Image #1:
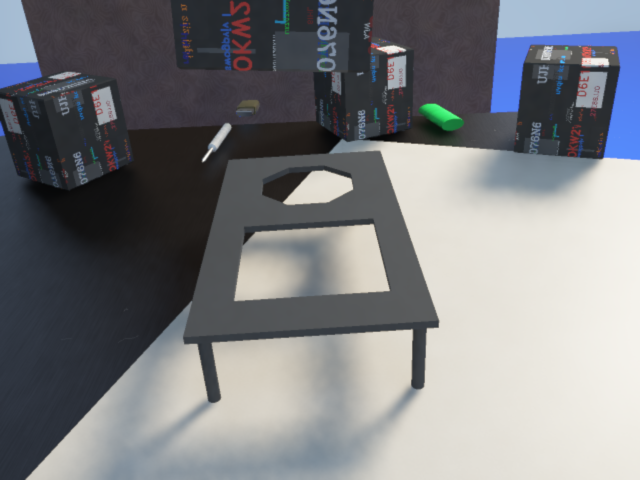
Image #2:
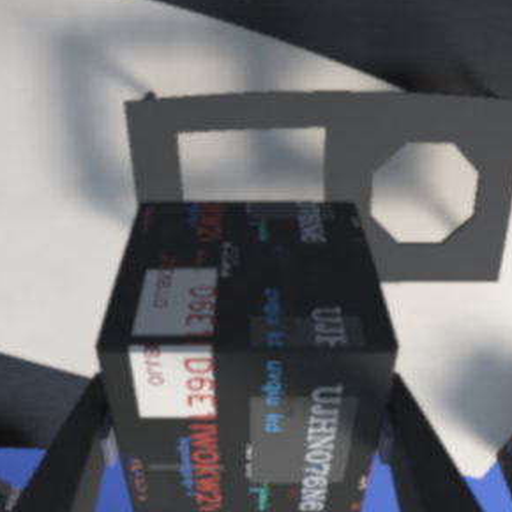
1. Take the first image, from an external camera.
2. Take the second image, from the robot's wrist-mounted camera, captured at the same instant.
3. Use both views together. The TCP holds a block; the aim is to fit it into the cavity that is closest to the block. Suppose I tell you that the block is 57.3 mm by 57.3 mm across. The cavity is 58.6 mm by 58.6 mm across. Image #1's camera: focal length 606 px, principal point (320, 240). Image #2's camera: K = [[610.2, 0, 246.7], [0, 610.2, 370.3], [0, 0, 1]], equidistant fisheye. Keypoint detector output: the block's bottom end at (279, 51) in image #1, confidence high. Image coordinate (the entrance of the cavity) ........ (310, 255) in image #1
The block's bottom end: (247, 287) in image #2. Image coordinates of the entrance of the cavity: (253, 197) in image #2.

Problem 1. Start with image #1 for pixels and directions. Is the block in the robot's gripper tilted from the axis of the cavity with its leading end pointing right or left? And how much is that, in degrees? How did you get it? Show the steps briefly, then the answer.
Leading end at (279, 51)
10 mm back along its center line: (279, 20)
If it were straight, that would be at (277, 20)
The difference has a component of 2.1 px right
At about 3.02 px/mm, that's 2.1 / 3.02 = 0.7 mm
Its back end leans asin(0.7 / 10) = 4° that way, so its leading end points left
So: 4 deg left
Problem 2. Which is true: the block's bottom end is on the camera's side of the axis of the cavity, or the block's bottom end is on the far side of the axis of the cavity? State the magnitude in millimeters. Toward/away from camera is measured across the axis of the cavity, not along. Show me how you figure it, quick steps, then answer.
Image #1: leading end at (279, 51), cavity at (310, 255)
Image #2: leading end at (247, 287), cavity at (253, 197)
Let g be the gap along the axis, d the offset away from image #1's camera, and s the offset to the right in image #1
s ≈ -5.3 mm
In image #1 it looks 69.9 mm out along the axis: 0.86 g + 0.51 d + 0.01 s = 69.9
In image #2 it looks -2.6 mm across the axis (right is positive): 1.0 d + 0.04 s = -2.6
Solving: g = 82.8 mm, d = -2.4 mm
So: 2.4 mm to the camera's side
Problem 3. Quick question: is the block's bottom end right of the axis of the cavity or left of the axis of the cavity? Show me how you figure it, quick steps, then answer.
Leading end at (279, 51), cavity at (310, 255)
Gap along the axis ≈ 82.5 mm
Pushed straight in, it lands at (297, 259)
Its miss has a component of 13.1 px left
Scale that way ≈ 2.46 px/mm
Offset = 13.1 / 2.46 = 5.3 mm
So: Left
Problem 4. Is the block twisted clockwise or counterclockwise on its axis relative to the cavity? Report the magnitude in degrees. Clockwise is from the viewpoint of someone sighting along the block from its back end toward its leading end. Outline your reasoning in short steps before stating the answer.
Across its leading end, its midline runs from (197, 49) to (361, 52)
Matched to the cavity, that would run from (197, 50) to (361, 51)
So it's rolled about 2° clockwise
So: 2 deg clockwise
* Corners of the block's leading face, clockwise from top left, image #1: (211, 34), (357, 36), (366, 72), (180, 69)
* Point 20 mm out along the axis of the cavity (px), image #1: (306, 211)
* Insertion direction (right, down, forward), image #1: [0.05, 0.87, 0.49]
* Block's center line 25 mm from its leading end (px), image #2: (247, 341)
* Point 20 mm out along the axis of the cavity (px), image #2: (254, 216)
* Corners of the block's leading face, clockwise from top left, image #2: (143, 203), (350, 203), (333, 359), (160, 359)
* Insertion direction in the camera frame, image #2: [0.00, -0.62, 0.79]
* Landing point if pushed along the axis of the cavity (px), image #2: (247, 186)
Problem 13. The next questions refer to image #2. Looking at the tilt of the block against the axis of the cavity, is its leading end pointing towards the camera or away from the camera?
Towards
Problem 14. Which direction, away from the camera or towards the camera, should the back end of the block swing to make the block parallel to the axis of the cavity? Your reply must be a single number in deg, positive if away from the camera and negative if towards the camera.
-4
